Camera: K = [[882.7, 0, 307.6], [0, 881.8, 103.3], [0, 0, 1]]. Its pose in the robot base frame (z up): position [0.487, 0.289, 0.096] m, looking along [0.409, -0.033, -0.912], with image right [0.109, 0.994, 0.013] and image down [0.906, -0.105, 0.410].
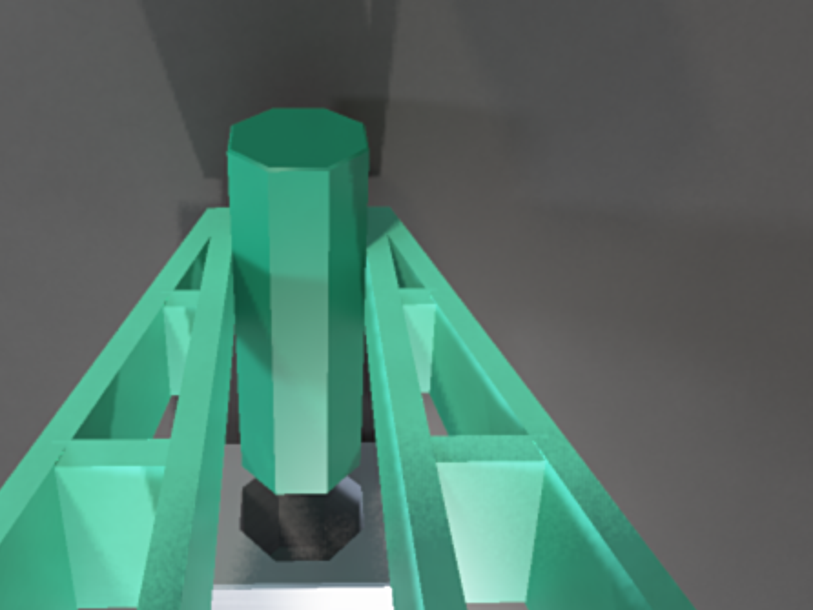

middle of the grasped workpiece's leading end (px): [300, 448]
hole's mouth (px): [301, 507]
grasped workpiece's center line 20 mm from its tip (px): [299, 319]
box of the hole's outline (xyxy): [239, 459, 363, 561]
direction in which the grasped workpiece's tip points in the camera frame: [0.00, 0.91, 0.41]
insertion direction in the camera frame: [0.00, 0.91, 0.41]
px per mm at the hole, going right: 7.7
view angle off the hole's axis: 41 degrees
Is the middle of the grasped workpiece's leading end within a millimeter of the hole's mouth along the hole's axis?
no
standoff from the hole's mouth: 10 mm
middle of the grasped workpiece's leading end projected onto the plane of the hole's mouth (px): [301, 503]
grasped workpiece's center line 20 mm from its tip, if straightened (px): [299, 318]
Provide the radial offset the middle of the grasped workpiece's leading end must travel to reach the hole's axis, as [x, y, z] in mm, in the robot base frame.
[0.0, 0.1, 0.6]
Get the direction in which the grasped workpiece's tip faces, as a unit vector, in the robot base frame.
[0.99, -0.11, 0.00]
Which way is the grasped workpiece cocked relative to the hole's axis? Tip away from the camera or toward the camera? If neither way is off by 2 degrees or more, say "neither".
neither
